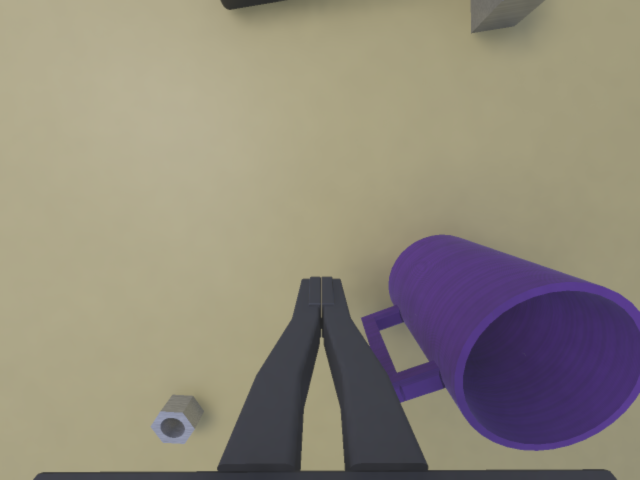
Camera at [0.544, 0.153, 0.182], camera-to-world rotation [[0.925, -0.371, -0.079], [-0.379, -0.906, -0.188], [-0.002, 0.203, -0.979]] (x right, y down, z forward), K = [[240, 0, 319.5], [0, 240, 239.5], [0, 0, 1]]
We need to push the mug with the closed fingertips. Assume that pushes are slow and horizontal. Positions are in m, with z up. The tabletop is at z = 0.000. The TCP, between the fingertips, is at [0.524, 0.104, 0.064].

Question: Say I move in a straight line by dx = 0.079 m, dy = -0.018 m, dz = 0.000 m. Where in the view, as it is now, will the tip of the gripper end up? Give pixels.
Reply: [476, 267]

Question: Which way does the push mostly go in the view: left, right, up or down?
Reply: right

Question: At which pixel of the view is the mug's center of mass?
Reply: [459, 311]

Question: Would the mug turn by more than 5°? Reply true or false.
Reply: true

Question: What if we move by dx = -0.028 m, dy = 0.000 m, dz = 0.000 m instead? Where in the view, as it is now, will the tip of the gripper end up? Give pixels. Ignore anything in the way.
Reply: [272, 310]

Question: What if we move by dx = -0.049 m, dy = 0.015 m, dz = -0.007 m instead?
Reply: [229, 295]

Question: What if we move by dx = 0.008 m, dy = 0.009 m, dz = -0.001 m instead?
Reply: [329, 271]
